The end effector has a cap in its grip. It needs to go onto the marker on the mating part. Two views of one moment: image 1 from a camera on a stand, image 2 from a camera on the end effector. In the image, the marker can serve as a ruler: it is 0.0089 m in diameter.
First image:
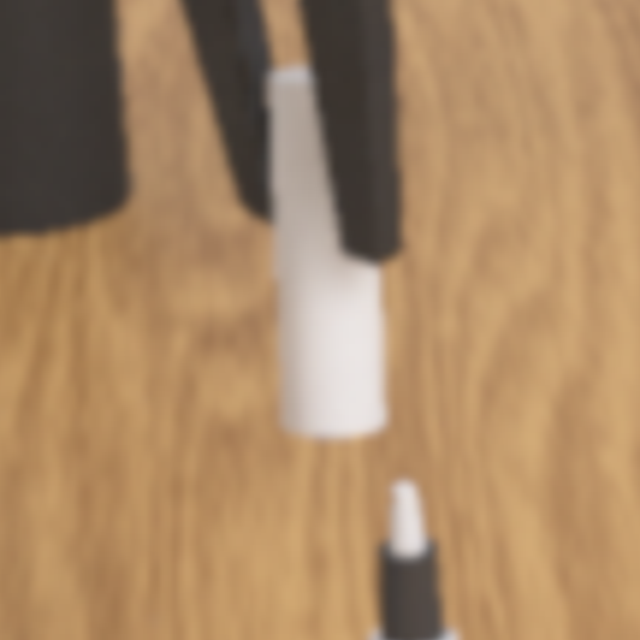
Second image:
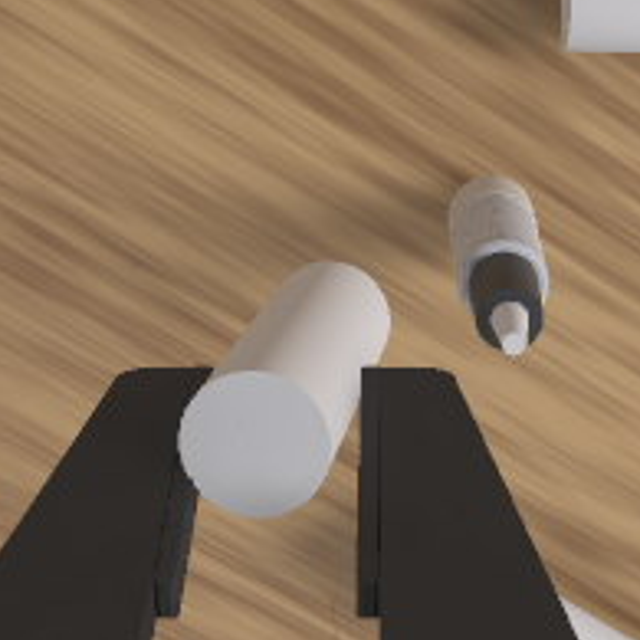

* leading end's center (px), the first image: [333, 426]
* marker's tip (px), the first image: [403, 487]
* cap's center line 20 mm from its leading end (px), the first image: [328, 277]
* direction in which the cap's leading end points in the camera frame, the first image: [0.03, 0.99, 0.15]
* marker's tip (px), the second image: [514, 344]
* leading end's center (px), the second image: [330, 319]
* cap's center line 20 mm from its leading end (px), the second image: [302, 365]
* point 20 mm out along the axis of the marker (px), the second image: [526, 412]
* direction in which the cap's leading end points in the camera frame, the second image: [0.11, -0.29, 0.95]
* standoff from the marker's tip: 1.4 mm
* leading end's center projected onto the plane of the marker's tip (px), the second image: [330, 315]
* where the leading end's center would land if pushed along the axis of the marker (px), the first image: [333, 436]
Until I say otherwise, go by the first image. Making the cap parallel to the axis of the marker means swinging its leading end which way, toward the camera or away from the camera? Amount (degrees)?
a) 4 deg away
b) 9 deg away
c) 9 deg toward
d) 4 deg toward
b
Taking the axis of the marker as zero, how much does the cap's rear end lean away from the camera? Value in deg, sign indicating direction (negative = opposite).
9
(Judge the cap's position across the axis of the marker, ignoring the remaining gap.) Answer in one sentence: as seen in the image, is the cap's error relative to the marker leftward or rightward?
Its error is leftward.
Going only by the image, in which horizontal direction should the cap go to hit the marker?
Rightward
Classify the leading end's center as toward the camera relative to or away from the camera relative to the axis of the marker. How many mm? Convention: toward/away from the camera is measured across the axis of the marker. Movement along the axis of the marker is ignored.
away, 19.1 mm
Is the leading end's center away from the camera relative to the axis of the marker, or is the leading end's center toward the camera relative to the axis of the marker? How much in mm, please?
away, 19.1 mm
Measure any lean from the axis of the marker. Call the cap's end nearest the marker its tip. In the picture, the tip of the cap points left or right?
left
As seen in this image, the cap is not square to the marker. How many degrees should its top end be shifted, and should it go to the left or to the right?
2 degrees, to the left
